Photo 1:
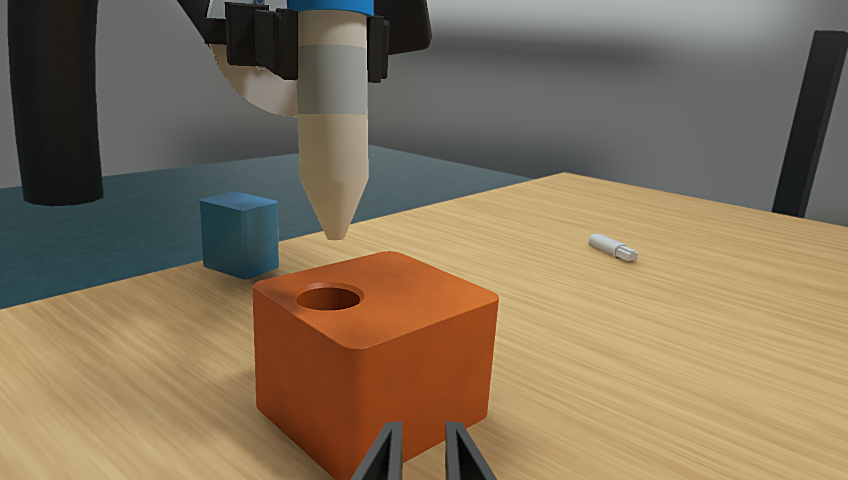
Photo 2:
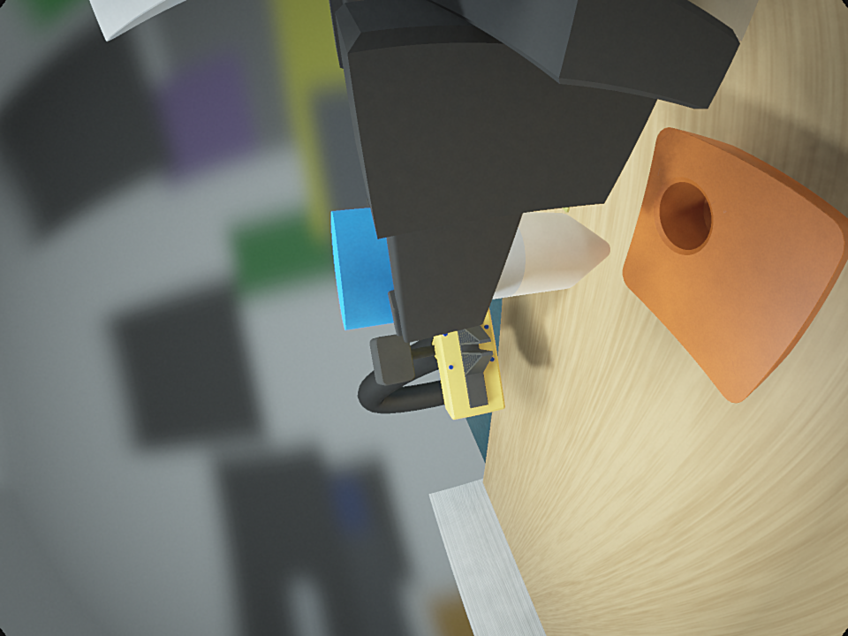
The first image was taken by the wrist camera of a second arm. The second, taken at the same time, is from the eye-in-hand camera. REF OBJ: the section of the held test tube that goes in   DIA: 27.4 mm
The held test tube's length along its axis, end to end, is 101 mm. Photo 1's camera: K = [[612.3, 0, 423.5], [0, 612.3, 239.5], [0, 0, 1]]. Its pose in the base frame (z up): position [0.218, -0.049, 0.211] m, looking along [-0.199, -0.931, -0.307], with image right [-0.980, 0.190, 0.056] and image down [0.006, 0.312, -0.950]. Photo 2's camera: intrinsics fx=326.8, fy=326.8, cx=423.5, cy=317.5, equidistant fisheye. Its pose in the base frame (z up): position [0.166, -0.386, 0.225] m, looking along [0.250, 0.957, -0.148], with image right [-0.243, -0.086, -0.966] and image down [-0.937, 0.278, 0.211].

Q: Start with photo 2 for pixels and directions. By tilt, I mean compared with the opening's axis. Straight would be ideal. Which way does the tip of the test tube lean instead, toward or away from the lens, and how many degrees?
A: Away from the lens, 7°
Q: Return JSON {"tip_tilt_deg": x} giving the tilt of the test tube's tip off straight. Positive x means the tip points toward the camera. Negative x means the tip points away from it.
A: {"tip_tilt_deg": -7}
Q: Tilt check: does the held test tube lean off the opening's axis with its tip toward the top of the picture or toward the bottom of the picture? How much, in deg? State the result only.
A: down, 5 degrees
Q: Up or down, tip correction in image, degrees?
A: Up 5°
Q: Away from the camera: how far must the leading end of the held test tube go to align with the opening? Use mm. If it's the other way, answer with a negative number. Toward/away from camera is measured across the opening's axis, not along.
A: -18.2
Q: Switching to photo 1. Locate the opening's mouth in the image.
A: (328, 295)
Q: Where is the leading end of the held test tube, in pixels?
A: (335, 238)
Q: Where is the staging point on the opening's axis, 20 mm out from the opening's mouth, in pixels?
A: (328, 254)
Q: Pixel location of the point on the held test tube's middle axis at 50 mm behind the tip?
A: (332, 114)
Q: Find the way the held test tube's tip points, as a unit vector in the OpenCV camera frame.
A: [0.00, 0.98, 0.17]
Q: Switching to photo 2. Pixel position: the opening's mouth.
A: (681, 216)
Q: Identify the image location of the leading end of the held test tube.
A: (604, 249)
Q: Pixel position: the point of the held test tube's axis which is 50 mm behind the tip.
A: (500, 254)
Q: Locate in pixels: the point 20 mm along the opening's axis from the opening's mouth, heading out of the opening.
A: (654, 217)
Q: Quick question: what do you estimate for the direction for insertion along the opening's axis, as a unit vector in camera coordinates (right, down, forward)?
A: [0.97, -0.21, 0.15]
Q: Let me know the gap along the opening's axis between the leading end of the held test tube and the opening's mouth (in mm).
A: 34.1 mm
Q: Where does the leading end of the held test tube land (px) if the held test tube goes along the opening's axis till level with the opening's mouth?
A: (654, 241)
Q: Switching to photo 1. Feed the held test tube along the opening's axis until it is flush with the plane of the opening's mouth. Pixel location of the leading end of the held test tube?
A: (334, 314)
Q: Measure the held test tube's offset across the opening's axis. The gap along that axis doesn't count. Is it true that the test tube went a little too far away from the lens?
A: No
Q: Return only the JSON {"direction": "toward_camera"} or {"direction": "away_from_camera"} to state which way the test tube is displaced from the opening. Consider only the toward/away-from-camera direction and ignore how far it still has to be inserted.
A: {"direction": "toward_camera"}
